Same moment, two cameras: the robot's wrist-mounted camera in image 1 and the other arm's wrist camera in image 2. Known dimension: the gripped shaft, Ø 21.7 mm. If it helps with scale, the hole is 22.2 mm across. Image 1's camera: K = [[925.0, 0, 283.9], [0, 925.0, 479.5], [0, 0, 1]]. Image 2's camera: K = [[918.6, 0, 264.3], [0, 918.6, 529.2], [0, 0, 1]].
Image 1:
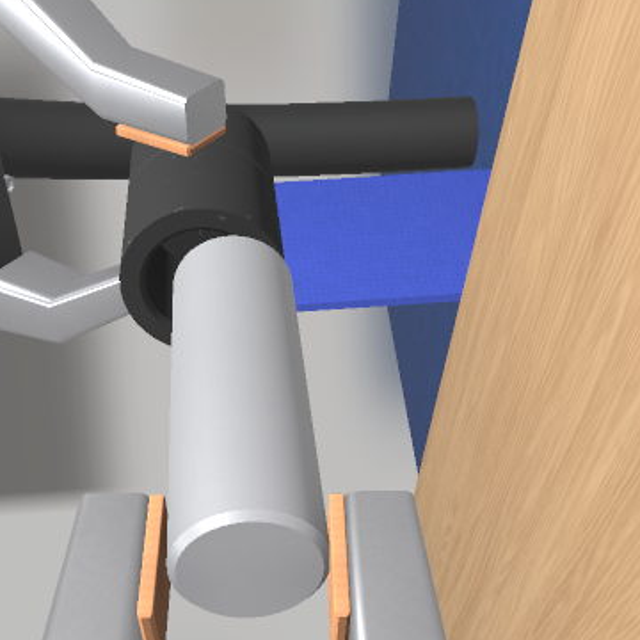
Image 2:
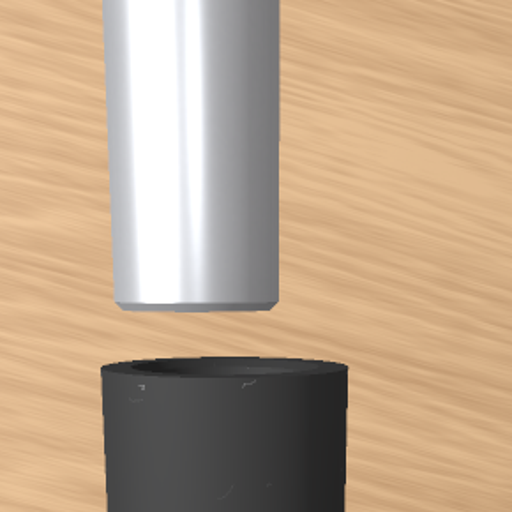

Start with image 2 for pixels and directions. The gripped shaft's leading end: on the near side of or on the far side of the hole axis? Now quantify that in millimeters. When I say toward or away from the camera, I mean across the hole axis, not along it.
5.7 mm to the far side
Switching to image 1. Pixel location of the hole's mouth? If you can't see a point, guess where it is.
(203, 284)
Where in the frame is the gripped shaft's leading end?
(232, 285)
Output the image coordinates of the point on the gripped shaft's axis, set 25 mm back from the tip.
(238, 370)
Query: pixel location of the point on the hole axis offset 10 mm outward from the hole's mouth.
(204, 315)
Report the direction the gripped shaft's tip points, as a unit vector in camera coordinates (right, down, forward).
[-0.07, -0.70, 0.71]
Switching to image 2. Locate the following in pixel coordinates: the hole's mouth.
(225, 365)
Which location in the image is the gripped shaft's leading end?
(197, 310)
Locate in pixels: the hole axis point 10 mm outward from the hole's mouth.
(224, 285)
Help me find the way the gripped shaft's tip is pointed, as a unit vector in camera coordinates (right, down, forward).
[0.00, 0.97, 0.26]
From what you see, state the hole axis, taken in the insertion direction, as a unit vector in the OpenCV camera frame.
[0.00, 0.97, 0.26]
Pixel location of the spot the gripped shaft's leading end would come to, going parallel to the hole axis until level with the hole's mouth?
(198, 362)
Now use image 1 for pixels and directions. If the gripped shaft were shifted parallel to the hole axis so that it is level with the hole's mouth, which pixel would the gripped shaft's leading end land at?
(231, 265)
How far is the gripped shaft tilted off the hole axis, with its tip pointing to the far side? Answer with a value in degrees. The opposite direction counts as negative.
0
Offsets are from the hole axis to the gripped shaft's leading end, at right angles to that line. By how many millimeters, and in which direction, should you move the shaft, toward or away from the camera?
4.0 mm away from the camera
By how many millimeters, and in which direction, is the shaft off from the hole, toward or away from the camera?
4.0 mm toward the camera
